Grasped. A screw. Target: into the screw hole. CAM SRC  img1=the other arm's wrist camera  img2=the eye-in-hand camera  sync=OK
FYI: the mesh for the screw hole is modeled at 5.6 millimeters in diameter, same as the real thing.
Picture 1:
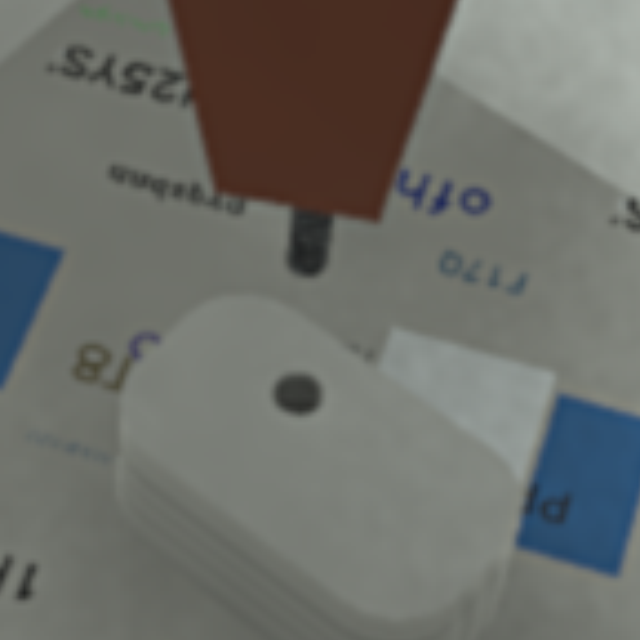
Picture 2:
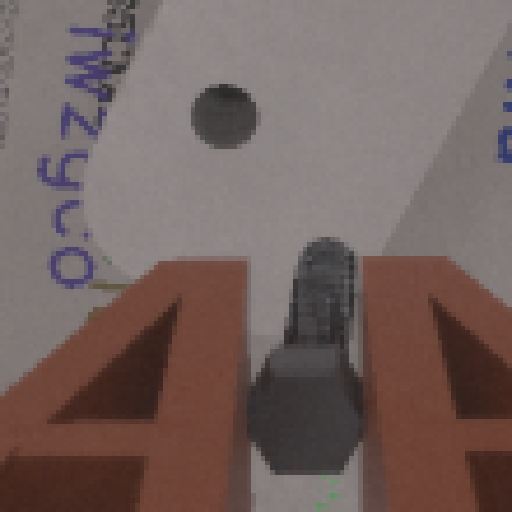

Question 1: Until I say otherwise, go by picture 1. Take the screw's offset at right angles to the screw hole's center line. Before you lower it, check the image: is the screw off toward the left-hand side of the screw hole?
Yes
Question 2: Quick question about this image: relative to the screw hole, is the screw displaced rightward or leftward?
It's displaced leftward.
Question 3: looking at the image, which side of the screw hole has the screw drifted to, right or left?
left
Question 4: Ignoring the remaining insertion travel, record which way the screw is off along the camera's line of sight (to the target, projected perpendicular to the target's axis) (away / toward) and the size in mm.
Toward, 8.7 mm
